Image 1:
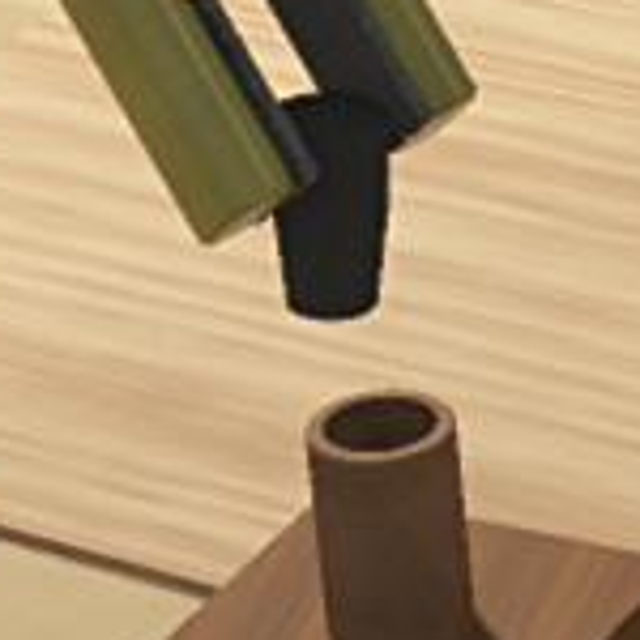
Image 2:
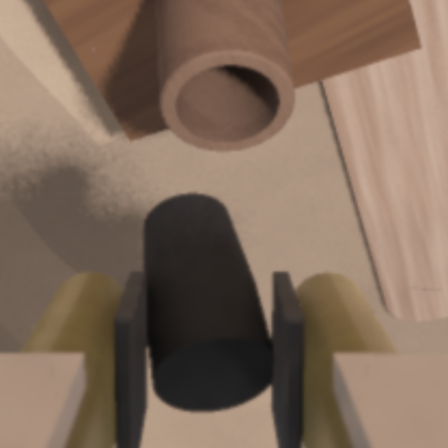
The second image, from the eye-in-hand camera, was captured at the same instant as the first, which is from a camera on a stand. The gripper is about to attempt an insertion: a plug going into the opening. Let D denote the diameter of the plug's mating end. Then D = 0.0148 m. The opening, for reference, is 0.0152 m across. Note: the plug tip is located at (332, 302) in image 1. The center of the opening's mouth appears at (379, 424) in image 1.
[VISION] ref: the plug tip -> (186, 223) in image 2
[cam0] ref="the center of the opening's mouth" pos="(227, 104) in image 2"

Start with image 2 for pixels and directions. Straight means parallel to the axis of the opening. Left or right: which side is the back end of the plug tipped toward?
Right
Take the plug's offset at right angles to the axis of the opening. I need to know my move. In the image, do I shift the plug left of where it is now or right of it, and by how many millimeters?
Right of it, 6.9 mm
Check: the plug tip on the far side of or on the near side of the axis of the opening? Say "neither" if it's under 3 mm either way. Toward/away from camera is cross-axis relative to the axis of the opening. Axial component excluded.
neither
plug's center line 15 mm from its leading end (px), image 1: (330, 192)
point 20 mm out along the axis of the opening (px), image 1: (365, 286)
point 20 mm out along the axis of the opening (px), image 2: (236, 205)
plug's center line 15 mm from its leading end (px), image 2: (202, 309)
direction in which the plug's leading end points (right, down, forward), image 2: [-0.15, -0.76, 0.63]
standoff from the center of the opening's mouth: 21.1 mm
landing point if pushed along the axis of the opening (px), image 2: (181, 116)
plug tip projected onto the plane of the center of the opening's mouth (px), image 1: (348, 448)
